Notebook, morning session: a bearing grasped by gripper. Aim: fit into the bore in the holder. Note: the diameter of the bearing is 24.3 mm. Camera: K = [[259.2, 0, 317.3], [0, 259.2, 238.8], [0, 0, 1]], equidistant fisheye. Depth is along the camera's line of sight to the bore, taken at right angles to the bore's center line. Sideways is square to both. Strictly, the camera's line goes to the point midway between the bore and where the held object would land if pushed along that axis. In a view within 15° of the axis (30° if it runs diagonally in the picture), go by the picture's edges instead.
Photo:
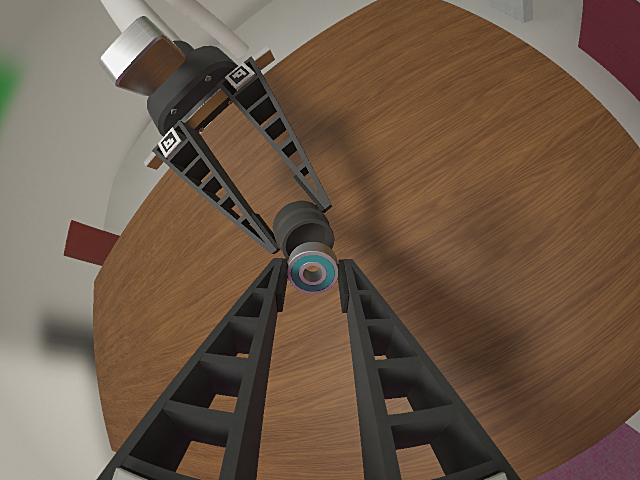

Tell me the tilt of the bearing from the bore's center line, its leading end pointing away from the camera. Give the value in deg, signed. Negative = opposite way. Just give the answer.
11
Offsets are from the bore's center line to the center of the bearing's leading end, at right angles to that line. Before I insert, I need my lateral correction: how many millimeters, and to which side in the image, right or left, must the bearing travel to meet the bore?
3 mm, right
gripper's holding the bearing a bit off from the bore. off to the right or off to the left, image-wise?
to the left
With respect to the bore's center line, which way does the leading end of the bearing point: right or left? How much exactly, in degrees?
Right, 14°
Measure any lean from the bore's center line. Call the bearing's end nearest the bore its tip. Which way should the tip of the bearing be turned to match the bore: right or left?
Left
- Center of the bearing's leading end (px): x=312, y=263
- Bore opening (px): x=308, y=244
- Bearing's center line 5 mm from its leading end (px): x=312, y=269
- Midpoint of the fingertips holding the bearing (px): x=312, y=267
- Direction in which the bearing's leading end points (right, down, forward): [-0.01, -0.44, 0.90]
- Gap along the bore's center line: 14 mm
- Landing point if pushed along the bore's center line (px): x=305, y=248
